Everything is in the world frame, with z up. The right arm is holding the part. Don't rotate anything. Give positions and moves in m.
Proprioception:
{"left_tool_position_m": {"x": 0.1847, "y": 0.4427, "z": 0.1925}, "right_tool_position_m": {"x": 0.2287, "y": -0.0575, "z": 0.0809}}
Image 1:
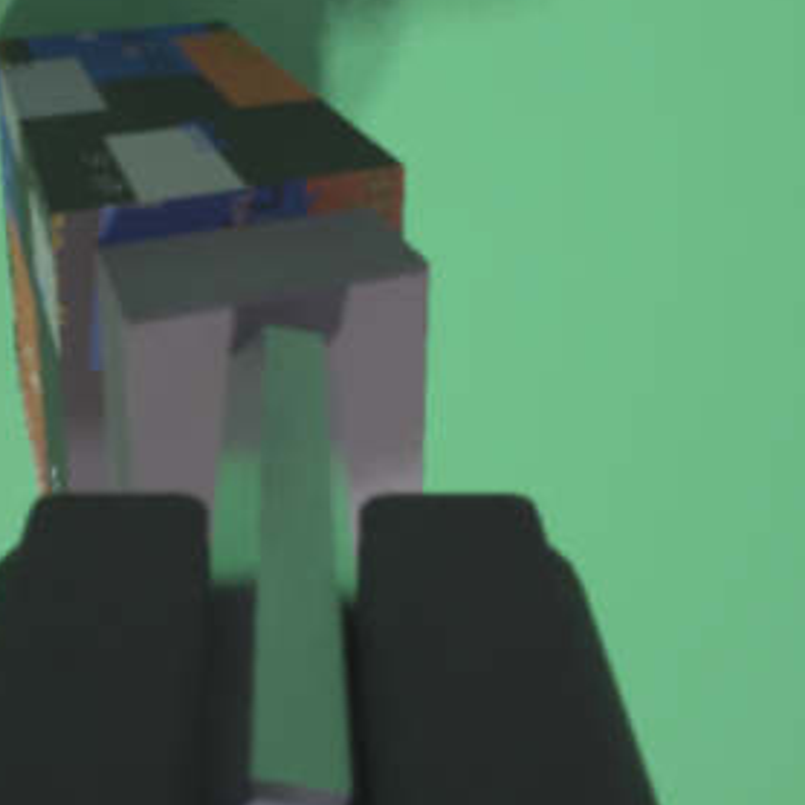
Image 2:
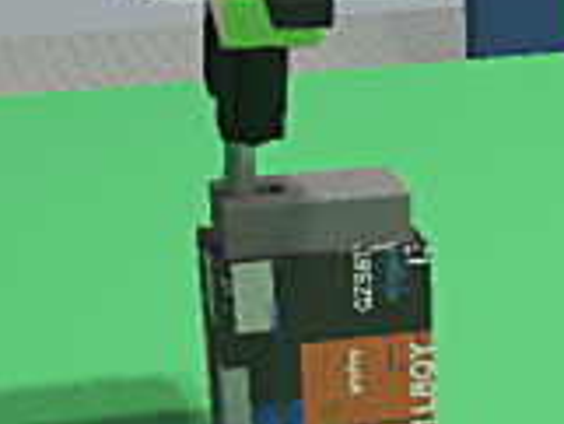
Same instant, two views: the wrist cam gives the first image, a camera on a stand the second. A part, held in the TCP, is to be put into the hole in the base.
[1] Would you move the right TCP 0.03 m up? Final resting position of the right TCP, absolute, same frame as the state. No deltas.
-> {"x": 0.2287, "y": -0.0575, "z": 0.1109}
